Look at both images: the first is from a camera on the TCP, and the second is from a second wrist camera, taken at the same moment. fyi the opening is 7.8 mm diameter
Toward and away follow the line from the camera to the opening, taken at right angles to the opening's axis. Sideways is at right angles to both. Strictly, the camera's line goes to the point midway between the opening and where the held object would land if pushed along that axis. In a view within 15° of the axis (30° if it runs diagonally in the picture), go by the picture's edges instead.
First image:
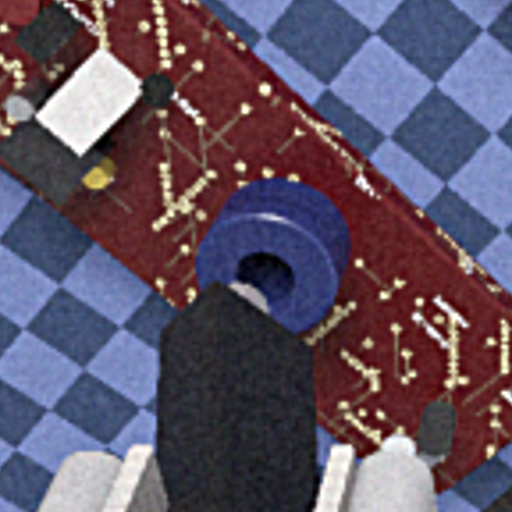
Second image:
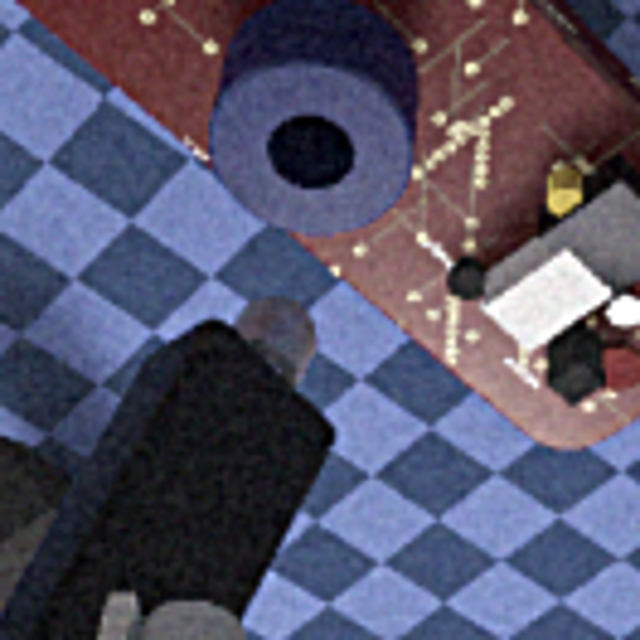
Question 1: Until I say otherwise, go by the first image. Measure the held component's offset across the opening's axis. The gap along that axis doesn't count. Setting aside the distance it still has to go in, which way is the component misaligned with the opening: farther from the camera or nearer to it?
Nearer
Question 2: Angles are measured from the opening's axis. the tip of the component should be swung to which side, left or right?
right
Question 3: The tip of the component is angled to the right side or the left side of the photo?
It is angled to the left side.
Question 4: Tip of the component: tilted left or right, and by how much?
Left by 12°
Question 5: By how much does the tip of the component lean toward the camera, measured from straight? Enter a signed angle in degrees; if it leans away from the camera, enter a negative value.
-8°
